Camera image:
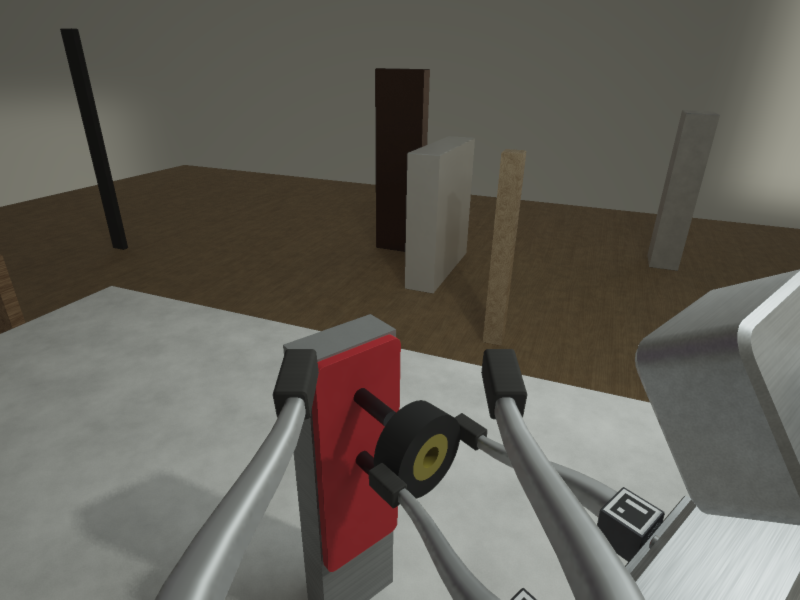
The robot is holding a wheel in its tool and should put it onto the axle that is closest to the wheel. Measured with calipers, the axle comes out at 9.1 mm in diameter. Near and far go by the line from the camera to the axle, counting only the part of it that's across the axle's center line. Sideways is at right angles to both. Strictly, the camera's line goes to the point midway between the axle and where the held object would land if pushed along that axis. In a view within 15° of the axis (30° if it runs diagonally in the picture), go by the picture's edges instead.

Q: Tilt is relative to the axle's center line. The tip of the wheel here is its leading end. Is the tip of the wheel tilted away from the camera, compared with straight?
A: No
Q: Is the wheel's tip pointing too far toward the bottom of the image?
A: Yes
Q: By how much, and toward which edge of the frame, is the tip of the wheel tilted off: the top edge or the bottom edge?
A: 4° toward the bottom edge
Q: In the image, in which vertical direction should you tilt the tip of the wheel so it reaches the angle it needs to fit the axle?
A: Up
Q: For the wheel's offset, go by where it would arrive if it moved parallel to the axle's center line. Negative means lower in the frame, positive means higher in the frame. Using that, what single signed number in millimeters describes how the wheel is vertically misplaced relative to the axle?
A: -3.1 mm
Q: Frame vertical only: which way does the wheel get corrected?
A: Toward the top
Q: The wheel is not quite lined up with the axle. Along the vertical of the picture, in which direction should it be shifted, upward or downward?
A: Upward
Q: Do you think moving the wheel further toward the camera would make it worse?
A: Yes
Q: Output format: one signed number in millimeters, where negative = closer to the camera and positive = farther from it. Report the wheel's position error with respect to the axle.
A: -4.6
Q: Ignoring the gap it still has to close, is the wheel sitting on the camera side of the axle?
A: Yes
